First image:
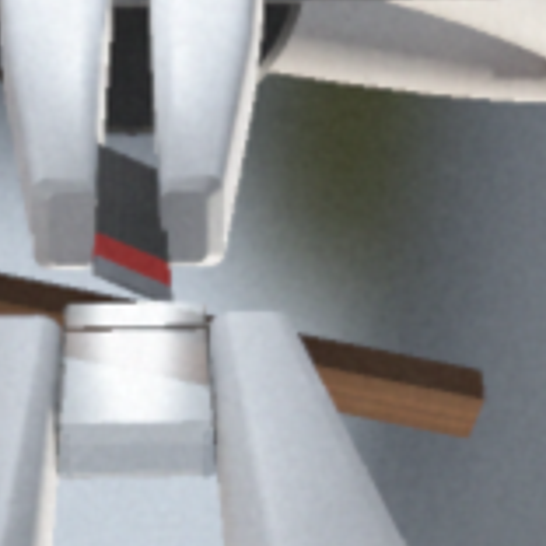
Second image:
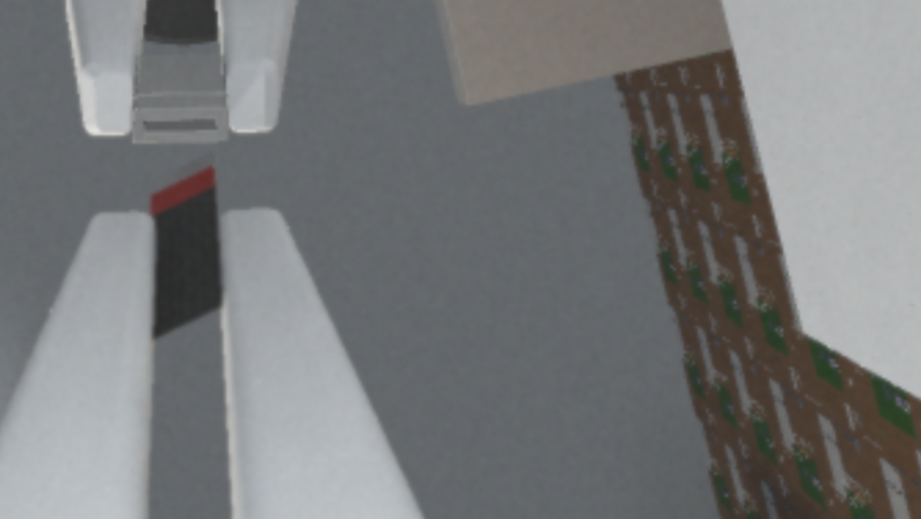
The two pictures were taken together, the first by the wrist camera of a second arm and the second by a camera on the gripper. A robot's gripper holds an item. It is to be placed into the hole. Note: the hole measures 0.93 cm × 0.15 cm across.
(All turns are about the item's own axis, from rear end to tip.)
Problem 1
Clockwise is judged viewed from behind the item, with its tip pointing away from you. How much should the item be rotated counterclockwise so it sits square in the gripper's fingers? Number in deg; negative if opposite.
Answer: -26

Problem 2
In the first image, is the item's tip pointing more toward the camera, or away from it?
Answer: toward

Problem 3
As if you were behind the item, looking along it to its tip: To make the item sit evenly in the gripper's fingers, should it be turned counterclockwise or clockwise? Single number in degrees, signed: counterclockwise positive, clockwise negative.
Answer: -26
